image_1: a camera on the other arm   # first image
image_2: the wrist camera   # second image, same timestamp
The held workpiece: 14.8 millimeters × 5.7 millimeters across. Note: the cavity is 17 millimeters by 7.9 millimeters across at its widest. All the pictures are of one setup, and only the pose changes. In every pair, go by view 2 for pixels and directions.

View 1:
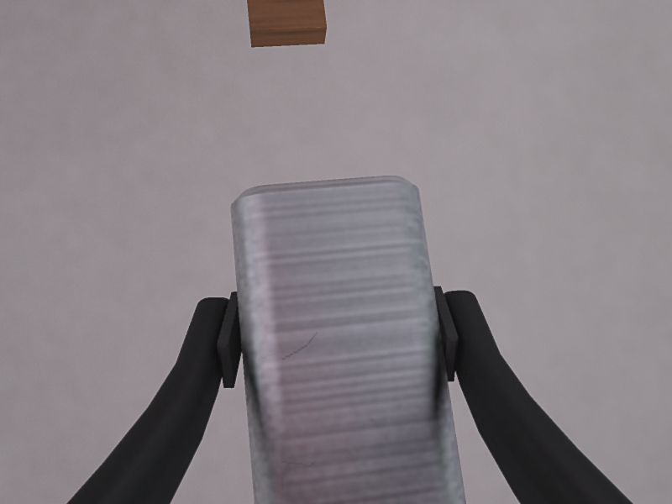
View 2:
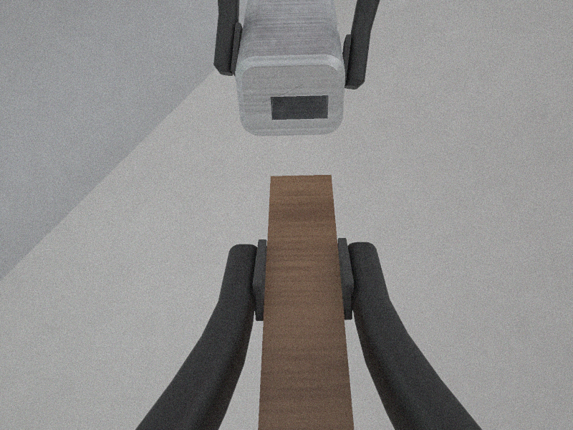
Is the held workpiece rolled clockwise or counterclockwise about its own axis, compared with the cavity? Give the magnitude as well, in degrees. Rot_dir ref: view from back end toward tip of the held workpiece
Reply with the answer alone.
0 degrees
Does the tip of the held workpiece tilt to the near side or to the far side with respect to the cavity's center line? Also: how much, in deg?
0 degrees
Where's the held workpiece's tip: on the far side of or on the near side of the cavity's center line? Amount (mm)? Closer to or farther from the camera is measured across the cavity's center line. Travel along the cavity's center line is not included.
0 mm
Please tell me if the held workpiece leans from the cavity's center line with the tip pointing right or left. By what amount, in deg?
0 degrees
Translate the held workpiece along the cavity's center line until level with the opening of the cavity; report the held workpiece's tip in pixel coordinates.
(299, 107)
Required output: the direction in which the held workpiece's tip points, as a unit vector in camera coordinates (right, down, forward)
[0.01, -0.70, 0.71]
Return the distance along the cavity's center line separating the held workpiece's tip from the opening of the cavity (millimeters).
35

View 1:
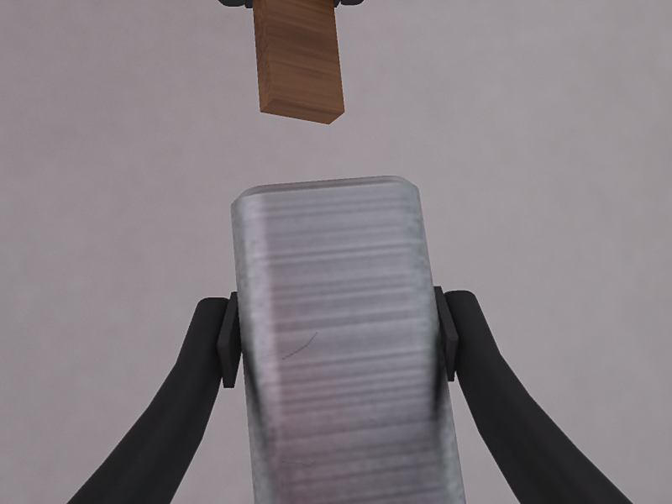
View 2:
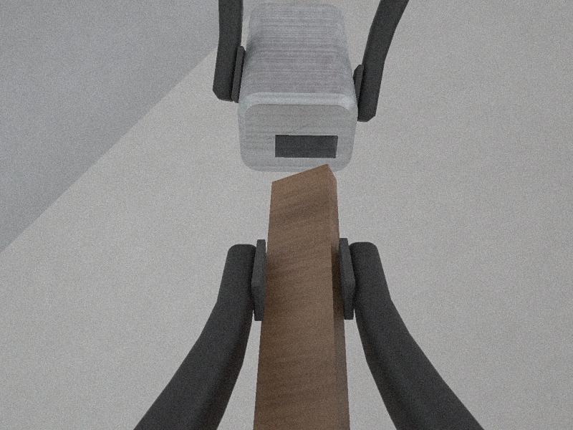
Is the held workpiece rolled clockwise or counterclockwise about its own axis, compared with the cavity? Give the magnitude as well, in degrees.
26 degrees counterclockwise
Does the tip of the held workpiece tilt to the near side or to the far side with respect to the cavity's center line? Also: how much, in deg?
0 degrees
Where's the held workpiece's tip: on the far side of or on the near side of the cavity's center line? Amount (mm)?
3 mm to the near side
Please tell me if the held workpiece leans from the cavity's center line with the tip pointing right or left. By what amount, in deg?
1 degree right
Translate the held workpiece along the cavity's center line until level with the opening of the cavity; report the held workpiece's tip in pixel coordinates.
(303, 137)
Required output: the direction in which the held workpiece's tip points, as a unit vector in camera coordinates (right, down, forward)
[0.03, -0.74, 0.67]
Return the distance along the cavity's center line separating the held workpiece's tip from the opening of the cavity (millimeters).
17

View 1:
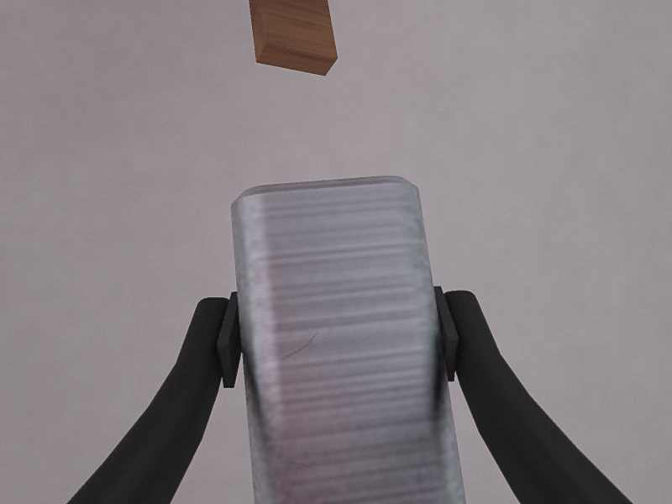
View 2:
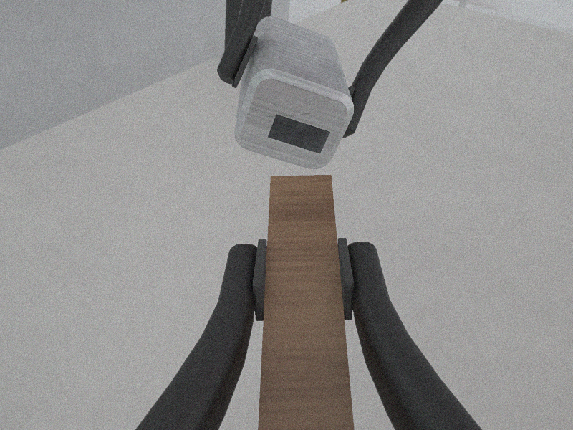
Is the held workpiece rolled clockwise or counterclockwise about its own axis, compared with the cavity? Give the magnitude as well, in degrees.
22 degrees counterclockwise
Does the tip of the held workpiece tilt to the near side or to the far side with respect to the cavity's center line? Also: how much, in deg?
7 degrees to the near side
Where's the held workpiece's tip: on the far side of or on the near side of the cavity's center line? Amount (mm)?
2 mm to the near side
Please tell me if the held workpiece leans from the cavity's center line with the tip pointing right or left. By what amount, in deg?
2 degrees right
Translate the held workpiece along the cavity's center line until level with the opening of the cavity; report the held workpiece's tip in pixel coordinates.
(296, 130)
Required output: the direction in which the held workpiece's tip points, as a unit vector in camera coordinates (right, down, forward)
[0.01, -0.70, 0.71]
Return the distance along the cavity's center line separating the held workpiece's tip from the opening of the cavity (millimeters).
29

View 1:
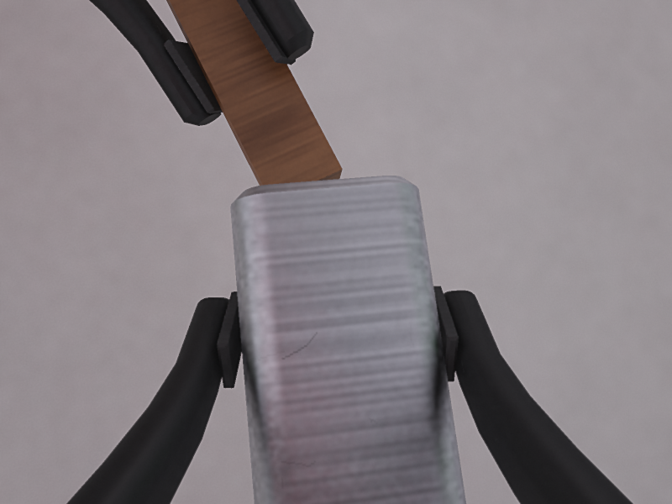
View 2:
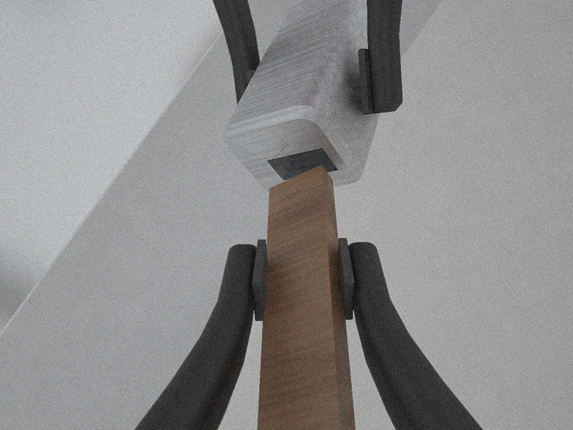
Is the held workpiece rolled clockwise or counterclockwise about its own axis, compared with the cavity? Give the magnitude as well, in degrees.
1 degree clockwise
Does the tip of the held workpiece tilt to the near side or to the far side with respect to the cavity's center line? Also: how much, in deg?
15 degrees to the far side
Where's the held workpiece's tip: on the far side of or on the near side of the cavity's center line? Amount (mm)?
2 mm to the far side
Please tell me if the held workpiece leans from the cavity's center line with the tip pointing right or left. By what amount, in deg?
14 degrees left
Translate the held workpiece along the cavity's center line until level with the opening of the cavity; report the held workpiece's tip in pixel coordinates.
(305, 172)
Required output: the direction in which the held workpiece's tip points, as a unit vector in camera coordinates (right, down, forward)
[0.01, -0.70, 0.71]
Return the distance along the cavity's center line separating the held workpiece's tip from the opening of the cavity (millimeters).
4

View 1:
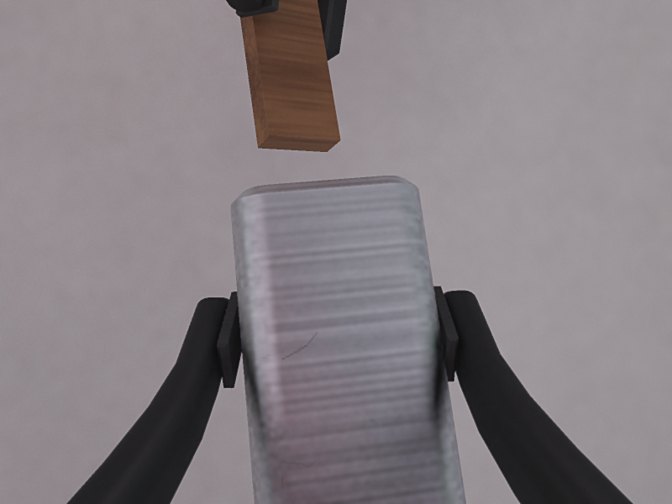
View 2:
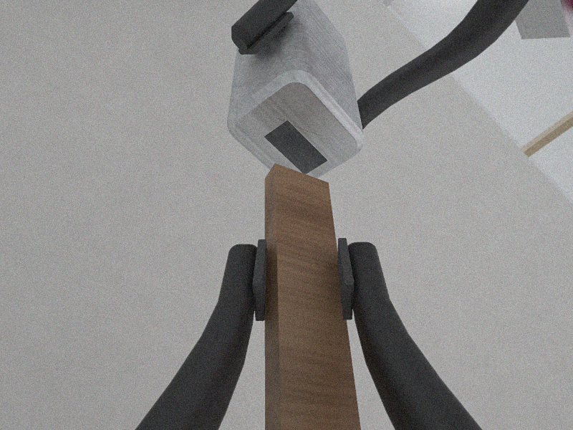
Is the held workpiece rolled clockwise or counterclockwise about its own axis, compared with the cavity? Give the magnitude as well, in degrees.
23 degrees counterclockwise
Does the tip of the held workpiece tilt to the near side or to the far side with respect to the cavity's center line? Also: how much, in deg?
2 degrees to the near side
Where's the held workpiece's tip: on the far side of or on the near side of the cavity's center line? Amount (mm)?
0 mm
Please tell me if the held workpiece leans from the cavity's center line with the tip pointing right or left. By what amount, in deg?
1 degree left
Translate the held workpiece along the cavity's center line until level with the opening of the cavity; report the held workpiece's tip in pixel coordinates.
(295, 149)
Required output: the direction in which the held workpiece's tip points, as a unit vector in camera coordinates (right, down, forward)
[-0.03, -0.74, 0.67]
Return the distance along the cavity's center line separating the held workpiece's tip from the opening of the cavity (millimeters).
12
